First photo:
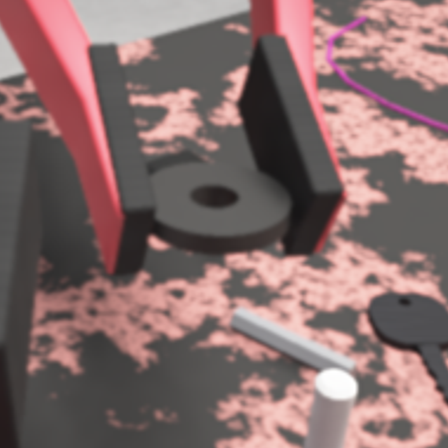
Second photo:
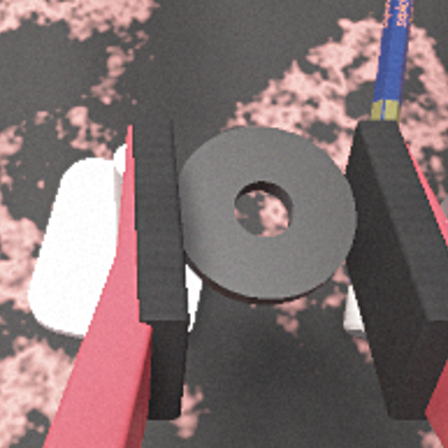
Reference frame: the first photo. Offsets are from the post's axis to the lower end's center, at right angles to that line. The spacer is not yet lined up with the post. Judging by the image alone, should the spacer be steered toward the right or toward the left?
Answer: Toward the right
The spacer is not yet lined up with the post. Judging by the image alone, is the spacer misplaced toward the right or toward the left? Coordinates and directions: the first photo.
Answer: Toward the left
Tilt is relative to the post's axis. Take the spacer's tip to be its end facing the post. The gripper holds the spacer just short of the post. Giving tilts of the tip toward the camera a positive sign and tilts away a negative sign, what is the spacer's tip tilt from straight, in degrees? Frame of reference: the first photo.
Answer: +2°
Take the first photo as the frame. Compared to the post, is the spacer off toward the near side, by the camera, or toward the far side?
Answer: Toward the far side, 12 mm.
